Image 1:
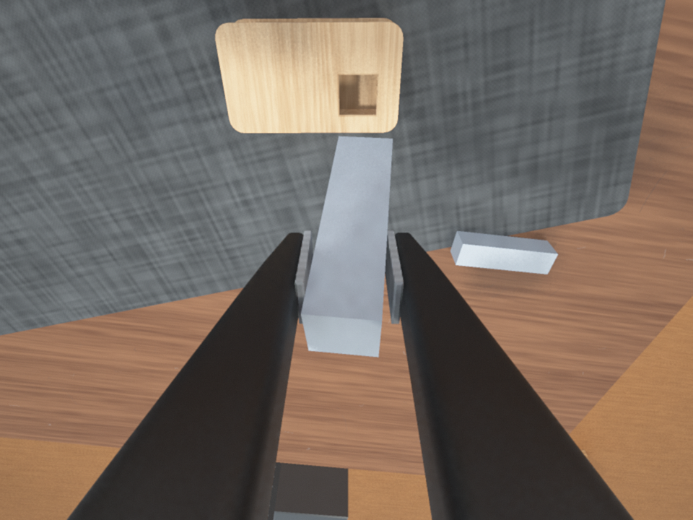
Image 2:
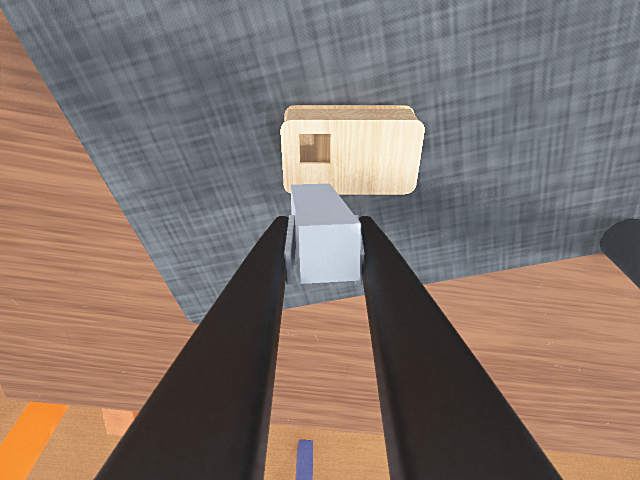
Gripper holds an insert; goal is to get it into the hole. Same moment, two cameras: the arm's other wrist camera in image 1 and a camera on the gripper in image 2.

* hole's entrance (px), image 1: (358, 95)
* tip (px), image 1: (365, 159)
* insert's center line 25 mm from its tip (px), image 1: (359, 205)
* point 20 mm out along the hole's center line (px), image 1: (358, 104)
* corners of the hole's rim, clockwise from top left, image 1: (338, 74), (377, 74), (376, 115), (339, 115)
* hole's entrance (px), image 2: (314, 149)
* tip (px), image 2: (310, 203)
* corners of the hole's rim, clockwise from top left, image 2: (298, 134), (330, 134), (329, 163), (299, 163)
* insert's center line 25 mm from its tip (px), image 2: (315, 215)
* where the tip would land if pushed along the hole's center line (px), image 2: (313, 142)
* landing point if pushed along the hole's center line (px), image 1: (359, 104)
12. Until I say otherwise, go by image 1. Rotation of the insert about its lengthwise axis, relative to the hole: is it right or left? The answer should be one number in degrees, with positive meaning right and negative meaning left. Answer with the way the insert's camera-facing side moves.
0
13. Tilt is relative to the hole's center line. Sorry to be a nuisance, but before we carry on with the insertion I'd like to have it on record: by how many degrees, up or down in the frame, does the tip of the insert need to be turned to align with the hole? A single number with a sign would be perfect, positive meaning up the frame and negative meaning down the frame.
-16°
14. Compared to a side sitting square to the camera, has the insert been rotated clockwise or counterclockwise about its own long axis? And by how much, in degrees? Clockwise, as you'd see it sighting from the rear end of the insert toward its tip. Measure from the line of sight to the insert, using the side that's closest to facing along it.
5° counterclockwise
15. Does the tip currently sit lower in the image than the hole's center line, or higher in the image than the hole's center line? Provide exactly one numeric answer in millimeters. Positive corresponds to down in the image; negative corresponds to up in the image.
4.7
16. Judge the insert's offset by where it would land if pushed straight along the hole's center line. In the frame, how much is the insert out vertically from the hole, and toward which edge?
4.7 mm, toward the bottom edge
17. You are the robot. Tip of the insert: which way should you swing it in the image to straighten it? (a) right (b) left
b
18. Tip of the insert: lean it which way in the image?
Left
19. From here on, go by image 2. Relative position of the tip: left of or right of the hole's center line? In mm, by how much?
1.2 mm left
